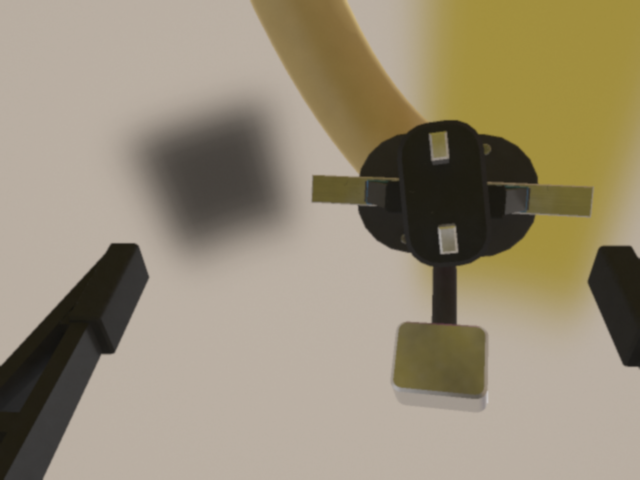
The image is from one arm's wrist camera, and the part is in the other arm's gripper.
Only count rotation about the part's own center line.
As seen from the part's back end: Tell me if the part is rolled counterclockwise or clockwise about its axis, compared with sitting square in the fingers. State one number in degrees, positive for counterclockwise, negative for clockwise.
-9
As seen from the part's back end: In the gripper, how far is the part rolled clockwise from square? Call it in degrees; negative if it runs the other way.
9
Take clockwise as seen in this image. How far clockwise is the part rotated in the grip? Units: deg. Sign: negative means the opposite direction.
-9
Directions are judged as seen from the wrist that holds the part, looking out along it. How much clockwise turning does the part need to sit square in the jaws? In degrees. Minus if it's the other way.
-9
